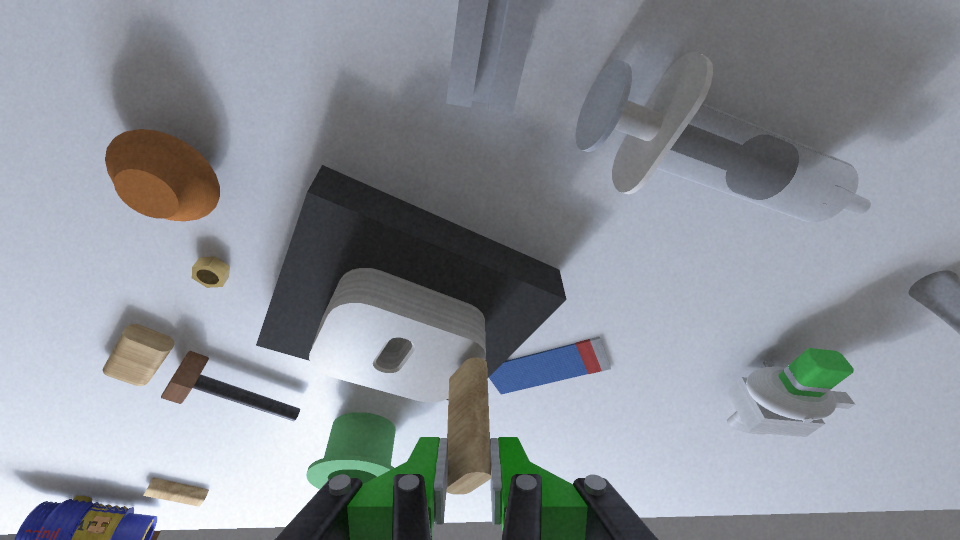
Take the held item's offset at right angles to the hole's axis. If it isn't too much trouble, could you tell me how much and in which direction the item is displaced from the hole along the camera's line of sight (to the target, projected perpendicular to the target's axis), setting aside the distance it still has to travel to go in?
1.3 mm away from the camera
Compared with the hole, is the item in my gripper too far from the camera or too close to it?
It's too far from the camera.
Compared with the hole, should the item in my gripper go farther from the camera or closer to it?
It should go closer to the camera.
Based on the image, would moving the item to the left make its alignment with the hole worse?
No
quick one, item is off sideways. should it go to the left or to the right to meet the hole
to the left
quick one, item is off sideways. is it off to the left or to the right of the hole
to the right
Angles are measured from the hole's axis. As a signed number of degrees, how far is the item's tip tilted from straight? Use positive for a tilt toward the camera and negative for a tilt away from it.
+3°
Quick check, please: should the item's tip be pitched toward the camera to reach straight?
No
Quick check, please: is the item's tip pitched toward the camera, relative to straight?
Yes
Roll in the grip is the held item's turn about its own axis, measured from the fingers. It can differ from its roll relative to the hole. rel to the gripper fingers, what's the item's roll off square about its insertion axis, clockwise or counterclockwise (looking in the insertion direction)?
clockwise
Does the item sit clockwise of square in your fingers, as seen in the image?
Yes
